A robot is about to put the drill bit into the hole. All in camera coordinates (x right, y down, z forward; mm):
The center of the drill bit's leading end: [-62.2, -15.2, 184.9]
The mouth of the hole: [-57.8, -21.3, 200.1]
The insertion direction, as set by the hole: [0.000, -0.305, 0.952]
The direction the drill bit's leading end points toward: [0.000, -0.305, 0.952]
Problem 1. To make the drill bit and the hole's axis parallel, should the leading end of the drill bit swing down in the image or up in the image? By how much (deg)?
0.0°
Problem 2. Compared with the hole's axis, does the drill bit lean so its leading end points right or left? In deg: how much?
0.0°
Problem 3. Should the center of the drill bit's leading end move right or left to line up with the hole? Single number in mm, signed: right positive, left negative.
4.4
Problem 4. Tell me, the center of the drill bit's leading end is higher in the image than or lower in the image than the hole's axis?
Lower
